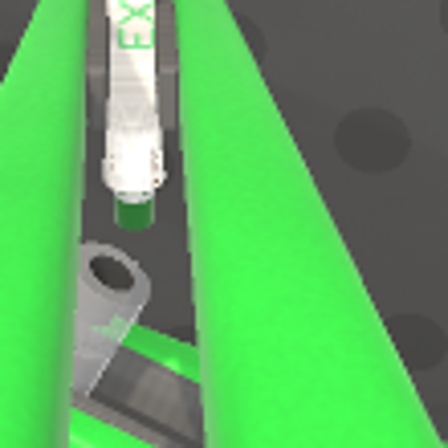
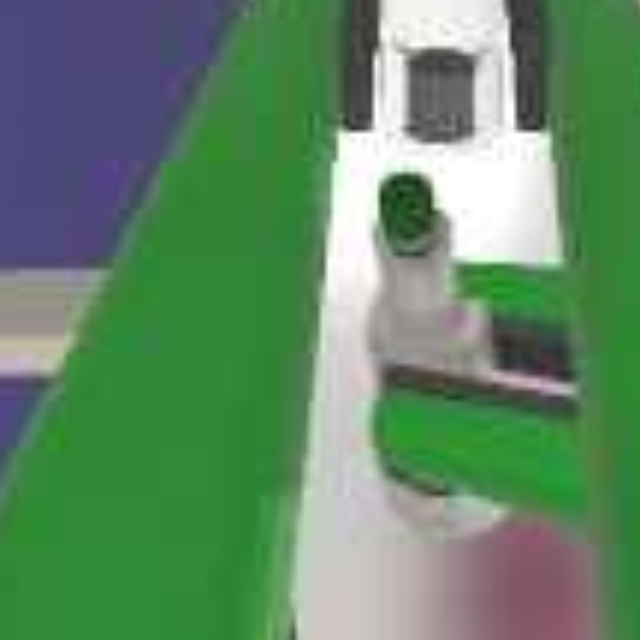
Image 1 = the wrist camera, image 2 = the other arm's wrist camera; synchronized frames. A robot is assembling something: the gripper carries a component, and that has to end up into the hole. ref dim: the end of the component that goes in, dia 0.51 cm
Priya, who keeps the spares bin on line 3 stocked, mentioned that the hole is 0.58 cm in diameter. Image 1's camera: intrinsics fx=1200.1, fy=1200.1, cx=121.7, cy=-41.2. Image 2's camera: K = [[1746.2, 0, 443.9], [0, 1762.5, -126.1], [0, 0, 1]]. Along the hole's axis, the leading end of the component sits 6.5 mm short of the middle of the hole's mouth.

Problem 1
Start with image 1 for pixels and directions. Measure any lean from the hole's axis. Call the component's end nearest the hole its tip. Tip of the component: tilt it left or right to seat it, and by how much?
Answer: Left by 26°

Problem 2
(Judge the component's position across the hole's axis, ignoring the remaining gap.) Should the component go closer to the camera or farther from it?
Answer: Closer

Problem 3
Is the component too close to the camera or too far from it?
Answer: Too far
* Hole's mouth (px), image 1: (112, 273)
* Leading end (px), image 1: (134, 218)
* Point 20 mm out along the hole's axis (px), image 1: (187, 147)
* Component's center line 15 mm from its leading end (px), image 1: (133, 112)
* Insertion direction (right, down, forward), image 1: [-0.44, 0.83, 0.35]
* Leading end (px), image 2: (404, 191)
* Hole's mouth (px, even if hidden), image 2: (439, 128)
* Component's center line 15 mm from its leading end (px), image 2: (421, 290)
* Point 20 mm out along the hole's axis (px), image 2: (434, 338)
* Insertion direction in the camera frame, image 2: [0.03, -0.96, -0.29]
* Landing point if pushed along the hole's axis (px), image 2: (406, 122)
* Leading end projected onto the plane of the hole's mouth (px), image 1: (111, 257)

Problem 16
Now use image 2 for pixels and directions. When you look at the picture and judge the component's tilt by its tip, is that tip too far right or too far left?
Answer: The tip is too far left.

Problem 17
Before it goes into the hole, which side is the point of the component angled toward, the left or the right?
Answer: It's angled toward the left.
